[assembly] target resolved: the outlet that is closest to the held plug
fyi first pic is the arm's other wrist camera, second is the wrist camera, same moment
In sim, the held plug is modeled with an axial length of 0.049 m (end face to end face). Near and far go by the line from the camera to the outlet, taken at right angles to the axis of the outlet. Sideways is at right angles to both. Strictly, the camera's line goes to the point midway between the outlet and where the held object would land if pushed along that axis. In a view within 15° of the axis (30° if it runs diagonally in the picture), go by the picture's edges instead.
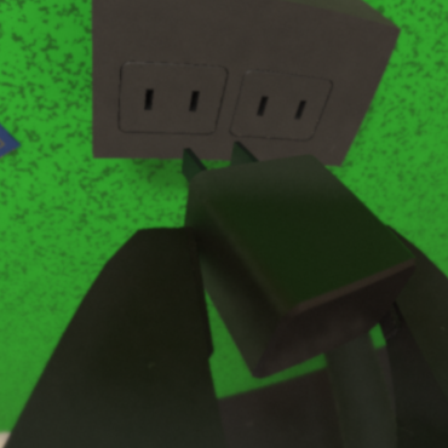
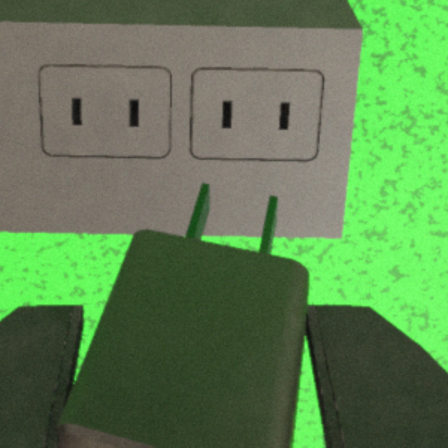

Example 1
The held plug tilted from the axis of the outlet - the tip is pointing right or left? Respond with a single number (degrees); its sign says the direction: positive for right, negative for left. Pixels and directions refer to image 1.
-16

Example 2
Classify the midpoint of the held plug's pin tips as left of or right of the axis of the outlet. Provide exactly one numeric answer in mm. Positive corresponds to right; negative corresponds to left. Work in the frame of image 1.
5.4

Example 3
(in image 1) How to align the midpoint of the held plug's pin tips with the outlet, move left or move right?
Left

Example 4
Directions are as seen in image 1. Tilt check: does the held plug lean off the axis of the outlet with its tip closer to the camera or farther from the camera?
Farther

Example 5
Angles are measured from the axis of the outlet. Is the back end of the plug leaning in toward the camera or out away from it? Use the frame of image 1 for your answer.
toward
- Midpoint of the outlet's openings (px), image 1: (171, 100)
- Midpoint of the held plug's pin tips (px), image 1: (209, 155)
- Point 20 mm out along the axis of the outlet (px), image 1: (183, 145)
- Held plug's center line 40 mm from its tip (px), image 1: (313, 284)
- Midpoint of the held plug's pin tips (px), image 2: (239, 200)
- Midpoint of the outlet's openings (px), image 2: (255, 115)
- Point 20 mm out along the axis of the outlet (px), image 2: (264, 173)
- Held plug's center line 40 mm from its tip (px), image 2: (183, 429)
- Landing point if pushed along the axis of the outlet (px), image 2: (232, 121)
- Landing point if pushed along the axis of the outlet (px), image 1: (190, 96)
